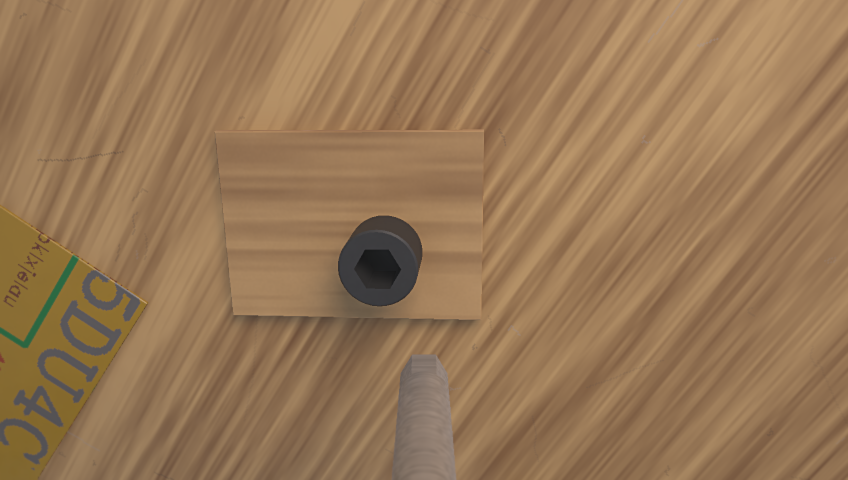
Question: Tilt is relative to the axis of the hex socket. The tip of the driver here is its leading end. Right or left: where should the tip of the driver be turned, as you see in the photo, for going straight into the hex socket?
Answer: right

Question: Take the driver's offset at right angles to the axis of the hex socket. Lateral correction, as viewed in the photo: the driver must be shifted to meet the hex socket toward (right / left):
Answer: Left

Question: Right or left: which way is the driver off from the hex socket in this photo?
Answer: It's off to the right.

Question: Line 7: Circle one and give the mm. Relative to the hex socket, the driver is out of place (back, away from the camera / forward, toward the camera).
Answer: Back, away from the camera, 15.5 mm

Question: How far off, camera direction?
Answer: 15.5 mm too far from the camera.

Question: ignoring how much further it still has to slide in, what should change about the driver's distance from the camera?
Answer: make it closer

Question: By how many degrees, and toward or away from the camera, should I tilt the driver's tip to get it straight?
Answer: 5 degrees, toward the camera.

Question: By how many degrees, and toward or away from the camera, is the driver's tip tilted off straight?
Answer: 5 degrees, away from the camera.

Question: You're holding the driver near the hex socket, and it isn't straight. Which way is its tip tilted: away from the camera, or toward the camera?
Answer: away
